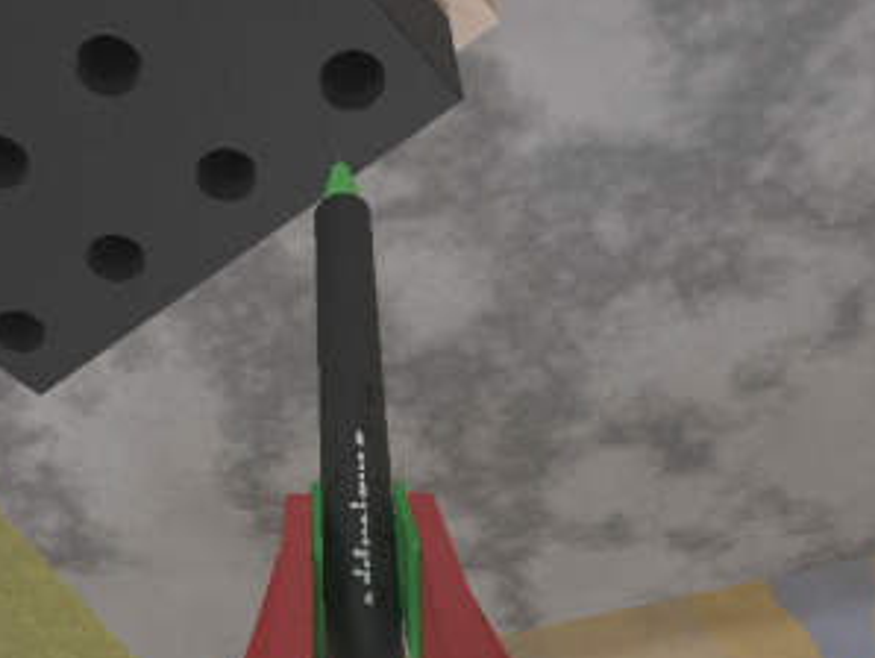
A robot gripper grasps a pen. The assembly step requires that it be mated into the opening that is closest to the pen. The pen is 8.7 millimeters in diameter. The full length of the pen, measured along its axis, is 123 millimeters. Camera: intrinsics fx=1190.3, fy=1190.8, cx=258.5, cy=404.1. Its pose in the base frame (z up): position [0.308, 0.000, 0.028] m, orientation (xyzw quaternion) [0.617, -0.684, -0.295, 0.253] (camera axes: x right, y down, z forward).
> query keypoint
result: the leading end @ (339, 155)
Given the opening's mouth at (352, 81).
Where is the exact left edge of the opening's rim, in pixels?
(318, 83)
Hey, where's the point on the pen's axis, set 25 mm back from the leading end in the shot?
(344, 251)
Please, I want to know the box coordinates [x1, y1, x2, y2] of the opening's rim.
[318, 50, 386, 110]
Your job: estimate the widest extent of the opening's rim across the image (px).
68
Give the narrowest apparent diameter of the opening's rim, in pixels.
60
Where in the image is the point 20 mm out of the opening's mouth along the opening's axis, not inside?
(356, 144)
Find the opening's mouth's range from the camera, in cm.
21.9 cm
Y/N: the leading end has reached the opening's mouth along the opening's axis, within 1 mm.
no
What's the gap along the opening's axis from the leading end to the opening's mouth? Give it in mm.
23 mm
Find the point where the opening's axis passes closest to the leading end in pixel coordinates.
(357, 155)
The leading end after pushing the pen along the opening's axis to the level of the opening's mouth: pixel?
(335, 81)
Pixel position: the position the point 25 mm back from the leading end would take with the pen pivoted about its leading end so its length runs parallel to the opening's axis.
(344, 251)
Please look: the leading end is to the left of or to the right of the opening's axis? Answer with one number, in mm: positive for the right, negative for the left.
-3
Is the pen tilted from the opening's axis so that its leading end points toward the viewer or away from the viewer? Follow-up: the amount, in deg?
0 degrees
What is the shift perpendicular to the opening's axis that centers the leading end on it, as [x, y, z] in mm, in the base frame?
[-0.3, -2.9, 0.0]
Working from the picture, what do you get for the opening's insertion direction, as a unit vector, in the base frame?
[0.00, 0.00, -1.00]
